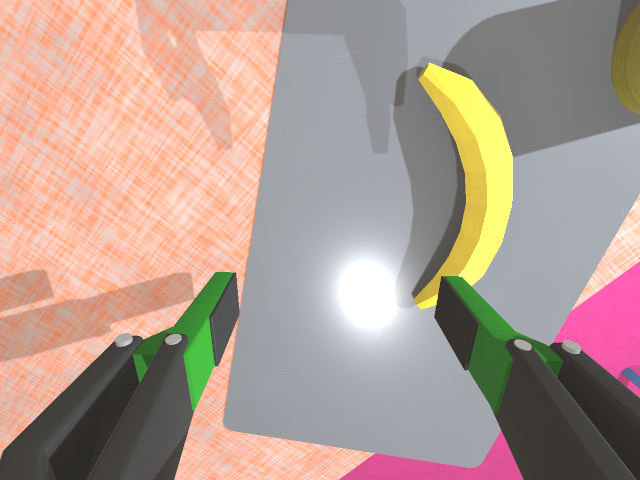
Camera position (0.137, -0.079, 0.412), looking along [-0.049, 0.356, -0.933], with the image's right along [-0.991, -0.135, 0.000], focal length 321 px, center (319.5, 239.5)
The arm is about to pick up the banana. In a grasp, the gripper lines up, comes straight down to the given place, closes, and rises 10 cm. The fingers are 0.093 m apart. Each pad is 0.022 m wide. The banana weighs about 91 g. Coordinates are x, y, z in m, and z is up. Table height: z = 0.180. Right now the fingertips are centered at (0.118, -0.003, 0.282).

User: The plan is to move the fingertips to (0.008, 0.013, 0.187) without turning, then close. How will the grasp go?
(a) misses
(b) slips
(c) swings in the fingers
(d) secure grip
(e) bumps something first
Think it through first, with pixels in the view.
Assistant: Open fingertips: (407, 264) and (527, 266)
Their height above the table: 0.007 m
Way in: clear.
The fingers overlap it by 0.020 m from their tips.
Width at the pads: 0.037 m
Once gripped, the pads press on it head-on.
Weight: about 91 g
Center of mass: (472, 201), 0.051 m horizontally from the middle of where it's gripped
The pads can hold that.
Answer: d

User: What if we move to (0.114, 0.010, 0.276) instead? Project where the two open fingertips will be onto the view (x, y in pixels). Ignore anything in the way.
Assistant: (246, 311) and (432, 314)

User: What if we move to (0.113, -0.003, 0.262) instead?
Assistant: (256, 274) and (433, 278)
